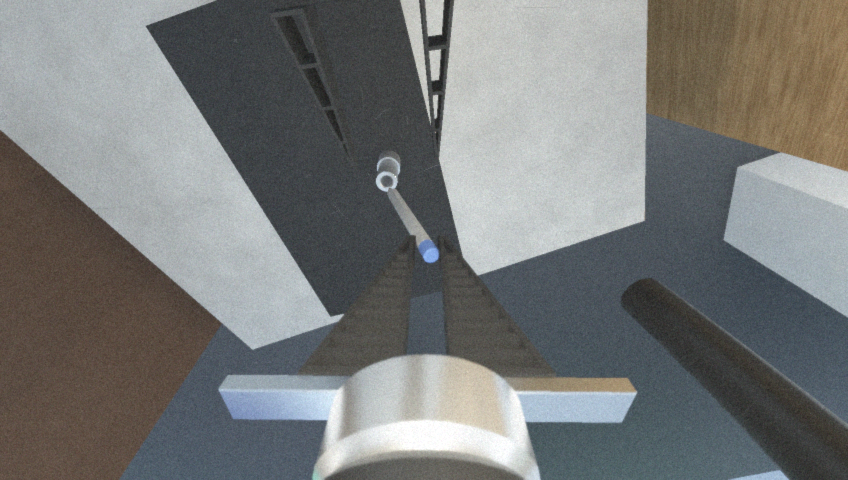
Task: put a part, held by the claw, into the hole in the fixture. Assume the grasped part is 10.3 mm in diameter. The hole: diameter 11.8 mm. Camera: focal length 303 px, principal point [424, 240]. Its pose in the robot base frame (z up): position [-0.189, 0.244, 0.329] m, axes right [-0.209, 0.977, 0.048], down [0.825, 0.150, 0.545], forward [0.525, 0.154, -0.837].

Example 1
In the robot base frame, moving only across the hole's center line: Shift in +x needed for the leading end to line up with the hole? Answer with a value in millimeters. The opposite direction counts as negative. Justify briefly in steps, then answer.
Move right ≈ -3.3 mm, along [-0.02, 1.00, 0.00]
Move away from the camera ≈ -1.9 mm, along [1.00, 0.02, 0.00]
x: -3.3 × -0.02 + -1.9 × 1.0 = -1.8 mm
=> -1.8
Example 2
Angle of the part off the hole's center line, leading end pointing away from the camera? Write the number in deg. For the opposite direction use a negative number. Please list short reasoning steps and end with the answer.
Leading end at [389, 188]
50 mm back along its center line: [401, 207]
If it were straight, that would be at [386, 212]
The difference has a component of 6.6 px toward the camera
At about 1.08 px/mm, that's 6.6 / 1.08 = 6.1 mm
Its tail end leans asin(6.1 / 50) = 7° that way, so its leading end points away from the camera
=> 7
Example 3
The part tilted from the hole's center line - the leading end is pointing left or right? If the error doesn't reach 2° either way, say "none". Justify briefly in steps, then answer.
Leading end at [389, 188]
50 mm back along its center line: [401, 207]
If it were straight, that would be at [386, 212]
The difference has a component of 14.2 px right
At about 1.22 px/mm, that's 14.2 / 1.22 = 11.6 mm
Its tail end leans asin(11.6 / 50) = 13° that way, so its leading end points left
=> left
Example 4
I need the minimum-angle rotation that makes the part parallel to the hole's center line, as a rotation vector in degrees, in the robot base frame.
[13, 7, 0]
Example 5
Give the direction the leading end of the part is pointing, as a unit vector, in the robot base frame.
[0.13, -0.23, -0.97]
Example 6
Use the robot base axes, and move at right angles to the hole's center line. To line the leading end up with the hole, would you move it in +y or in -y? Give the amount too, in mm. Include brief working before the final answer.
Move right ≈ -3.3 mm, along [-0.02, 1.00, 0.00]
Move away from the camera ≈ -1.9 mm, along [1.00, 0.02, 0.00]
y: -3.3 × 1.0 + -1.9 × 0.02 = -3.3 mm
=> -y, 3.3 mm
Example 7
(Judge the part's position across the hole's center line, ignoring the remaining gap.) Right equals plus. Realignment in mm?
-3.3 mm
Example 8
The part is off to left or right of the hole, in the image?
Right
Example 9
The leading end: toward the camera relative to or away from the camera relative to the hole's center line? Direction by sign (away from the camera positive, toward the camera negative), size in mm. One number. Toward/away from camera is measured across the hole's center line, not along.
1.9
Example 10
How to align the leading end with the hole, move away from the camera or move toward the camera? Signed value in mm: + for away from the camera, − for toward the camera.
-1.9
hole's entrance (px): [386, 181]
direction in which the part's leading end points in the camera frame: [-0.30, -0.46, 0.84]
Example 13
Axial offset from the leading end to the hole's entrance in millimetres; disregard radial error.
Unclear at this size: probably 0 to 21 mm. A closer look would help.
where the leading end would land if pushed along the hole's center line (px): [389, 184]
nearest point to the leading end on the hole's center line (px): [385, 185]
